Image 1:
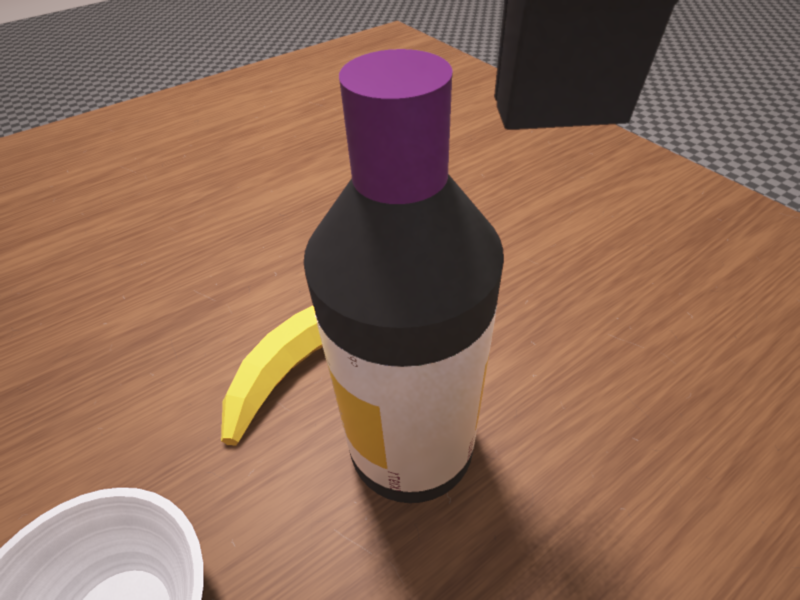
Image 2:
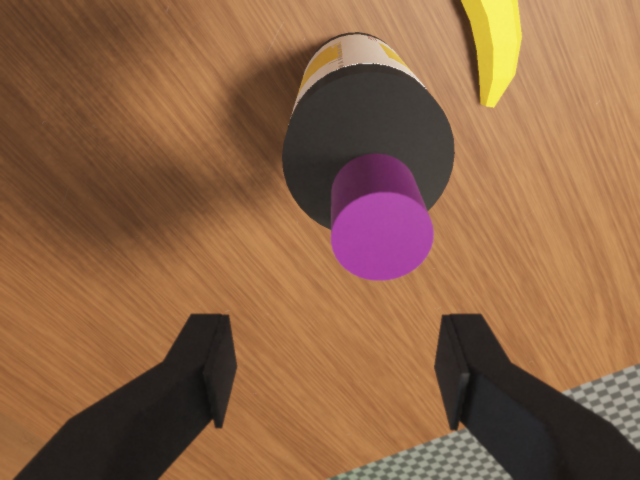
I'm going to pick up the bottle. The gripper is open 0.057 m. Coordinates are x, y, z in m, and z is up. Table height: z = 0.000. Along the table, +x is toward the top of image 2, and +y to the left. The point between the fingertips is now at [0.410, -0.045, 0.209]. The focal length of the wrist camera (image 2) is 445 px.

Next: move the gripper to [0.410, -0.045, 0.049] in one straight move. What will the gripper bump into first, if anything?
The bottle

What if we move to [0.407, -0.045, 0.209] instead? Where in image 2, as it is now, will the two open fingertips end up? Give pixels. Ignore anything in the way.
[234, 349] and [435, 349]

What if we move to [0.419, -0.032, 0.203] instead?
[189, 299] and [389, 299]

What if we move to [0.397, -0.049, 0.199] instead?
[256, 349] and [436, 350]

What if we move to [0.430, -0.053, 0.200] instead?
[261, 263] and [469, 262]
